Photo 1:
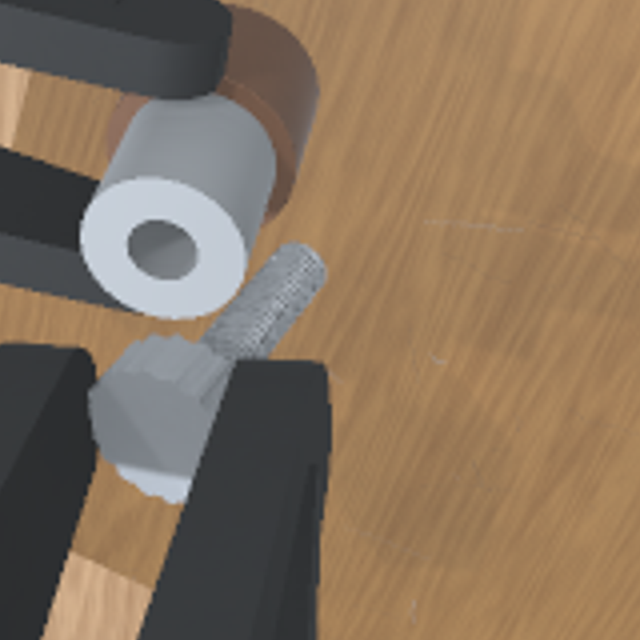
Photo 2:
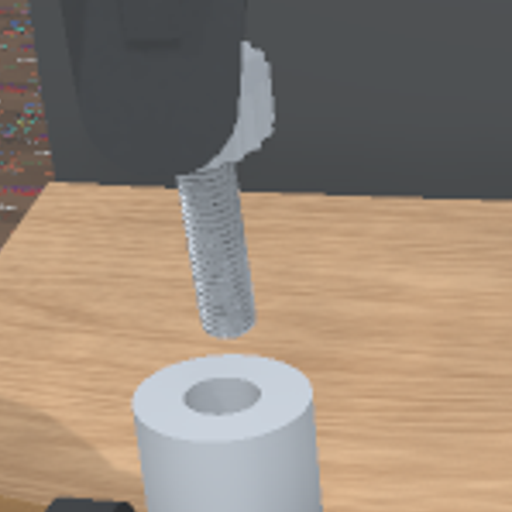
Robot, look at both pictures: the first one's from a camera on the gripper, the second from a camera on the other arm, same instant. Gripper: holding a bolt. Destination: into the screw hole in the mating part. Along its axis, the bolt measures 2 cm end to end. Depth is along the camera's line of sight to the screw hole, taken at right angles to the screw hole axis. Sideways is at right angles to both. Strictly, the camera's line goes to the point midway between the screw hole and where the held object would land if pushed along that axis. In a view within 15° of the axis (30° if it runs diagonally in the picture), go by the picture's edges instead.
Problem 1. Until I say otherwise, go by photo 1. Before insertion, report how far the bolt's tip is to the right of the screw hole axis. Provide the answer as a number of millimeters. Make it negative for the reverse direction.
9.1
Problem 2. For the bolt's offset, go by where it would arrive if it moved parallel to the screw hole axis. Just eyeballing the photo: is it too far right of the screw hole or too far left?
It's too far right.
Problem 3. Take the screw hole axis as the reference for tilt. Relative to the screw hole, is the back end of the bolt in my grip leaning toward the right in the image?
No
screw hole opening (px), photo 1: (162, 250)
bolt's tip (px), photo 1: (300, 266)
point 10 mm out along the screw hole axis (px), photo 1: (127, 337)
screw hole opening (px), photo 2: (222, 395)
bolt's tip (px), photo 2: (229, 321)
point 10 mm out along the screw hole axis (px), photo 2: (208, 251)
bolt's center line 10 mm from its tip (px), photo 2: (210, 206)
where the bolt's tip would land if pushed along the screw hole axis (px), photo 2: (230, 329)
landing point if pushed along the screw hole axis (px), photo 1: (302, 261)
